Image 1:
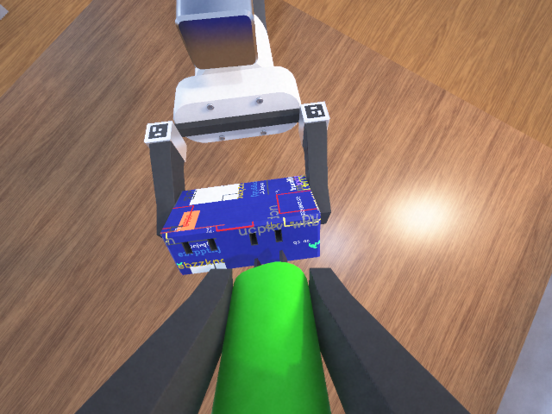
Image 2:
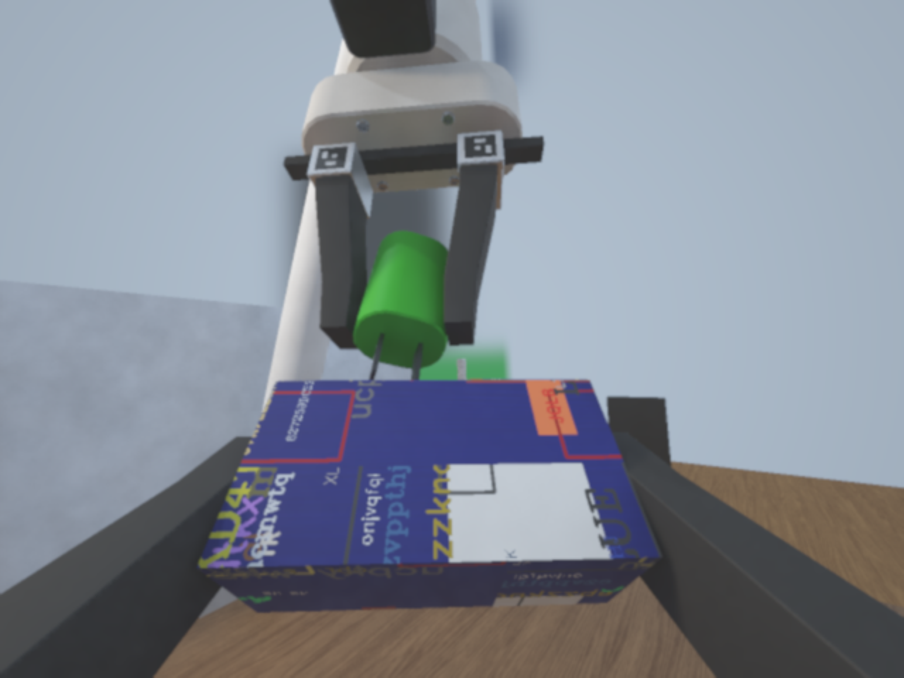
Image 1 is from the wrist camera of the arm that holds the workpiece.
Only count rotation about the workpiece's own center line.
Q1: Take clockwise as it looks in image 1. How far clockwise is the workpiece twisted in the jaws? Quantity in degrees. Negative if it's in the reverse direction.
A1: -23
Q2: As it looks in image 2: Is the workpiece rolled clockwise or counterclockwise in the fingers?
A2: clockwise
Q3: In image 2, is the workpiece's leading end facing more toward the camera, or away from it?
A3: toward
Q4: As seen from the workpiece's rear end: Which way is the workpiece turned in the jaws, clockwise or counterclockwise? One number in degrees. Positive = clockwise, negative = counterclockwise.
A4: -23
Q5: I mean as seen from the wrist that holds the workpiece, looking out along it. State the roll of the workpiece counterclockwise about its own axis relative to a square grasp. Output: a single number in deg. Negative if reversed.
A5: 23
